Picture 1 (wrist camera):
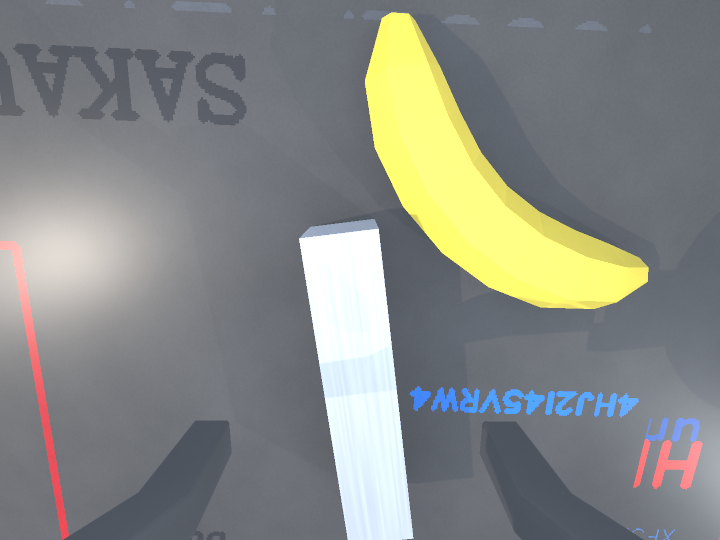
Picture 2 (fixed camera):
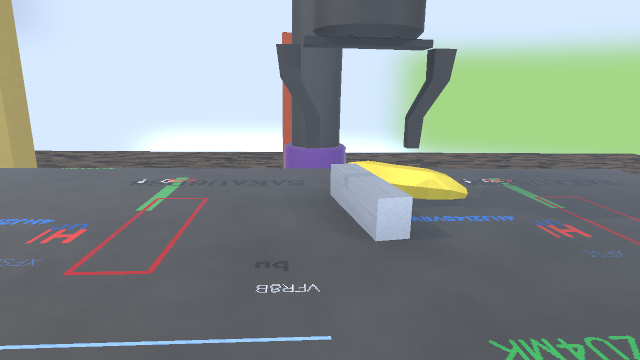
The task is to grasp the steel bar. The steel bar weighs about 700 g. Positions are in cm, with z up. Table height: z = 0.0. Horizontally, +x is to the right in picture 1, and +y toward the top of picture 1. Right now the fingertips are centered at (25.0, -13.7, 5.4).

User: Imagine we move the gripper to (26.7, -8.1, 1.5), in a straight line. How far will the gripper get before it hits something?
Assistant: About 4.9 cm
